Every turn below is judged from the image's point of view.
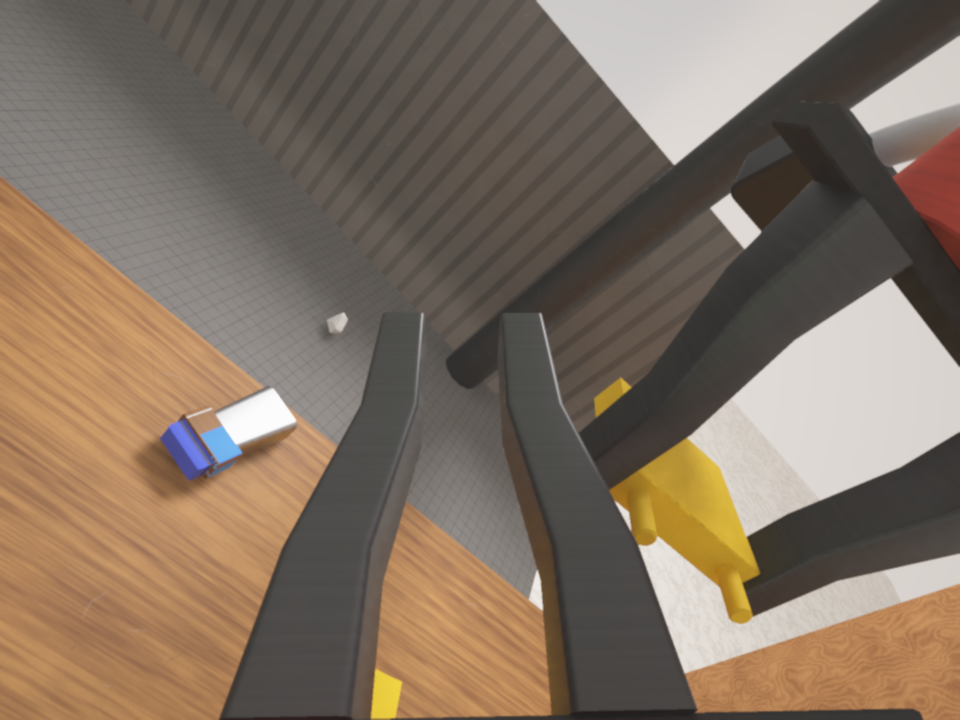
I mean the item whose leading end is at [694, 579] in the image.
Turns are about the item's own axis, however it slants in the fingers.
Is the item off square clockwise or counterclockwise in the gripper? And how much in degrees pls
counterclockwise, 3°
